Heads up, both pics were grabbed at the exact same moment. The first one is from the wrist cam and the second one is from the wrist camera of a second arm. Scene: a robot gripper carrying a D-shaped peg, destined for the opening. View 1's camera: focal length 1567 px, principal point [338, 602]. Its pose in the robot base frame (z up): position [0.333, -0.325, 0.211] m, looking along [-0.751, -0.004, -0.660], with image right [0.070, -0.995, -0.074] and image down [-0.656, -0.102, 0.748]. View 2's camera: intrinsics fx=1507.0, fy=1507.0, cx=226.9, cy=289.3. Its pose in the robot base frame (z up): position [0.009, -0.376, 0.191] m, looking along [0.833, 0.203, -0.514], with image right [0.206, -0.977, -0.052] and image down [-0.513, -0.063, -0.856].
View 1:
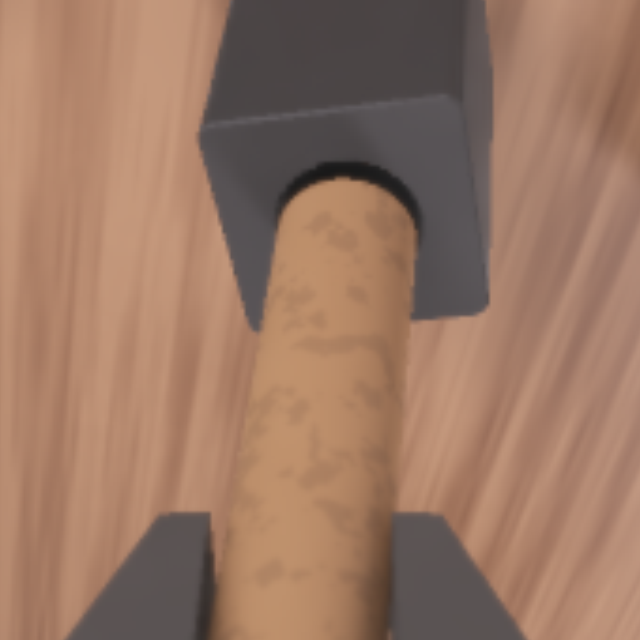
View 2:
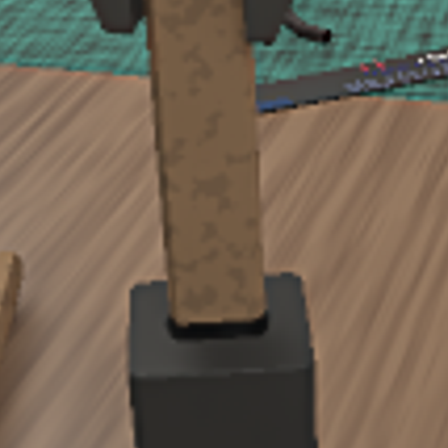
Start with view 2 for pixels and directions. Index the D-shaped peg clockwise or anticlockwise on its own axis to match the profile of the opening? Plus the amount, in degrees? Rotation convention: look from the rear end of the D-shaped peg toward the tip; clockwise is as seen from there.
0°
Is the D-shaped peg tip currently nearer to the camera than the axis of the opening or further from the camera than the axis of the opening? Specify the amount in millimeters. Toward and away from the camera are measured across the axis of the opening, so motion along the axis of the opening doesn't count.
0.1 mm further
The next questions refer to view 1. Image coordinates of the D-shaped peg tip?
[346, 239]
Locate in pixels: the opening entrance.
[348, 225]
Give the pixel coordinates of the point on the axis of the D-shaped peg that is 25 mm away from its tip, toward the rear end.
[330, 376]
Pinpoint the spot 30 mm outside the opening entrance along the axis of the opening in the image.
[329, 390]
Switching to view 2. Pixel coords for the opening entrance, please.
[218, 321]
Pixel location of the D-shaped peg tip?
[217, 307]
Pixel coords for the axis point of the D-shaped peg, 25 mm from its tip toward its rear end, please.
[208, 175]
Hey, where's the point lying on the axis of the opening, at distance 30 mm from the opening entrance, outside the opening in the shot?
[208, 164]
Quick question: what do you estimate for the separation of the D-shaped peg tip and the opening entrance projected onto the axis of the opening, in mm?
2.9
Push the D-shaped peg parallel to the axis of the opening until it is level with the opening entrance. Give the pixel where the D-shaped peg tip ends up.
[218, 321]
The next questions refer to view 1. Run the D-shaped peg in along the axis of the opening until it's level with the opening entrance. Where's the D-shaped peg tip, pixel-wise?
[348, 224]
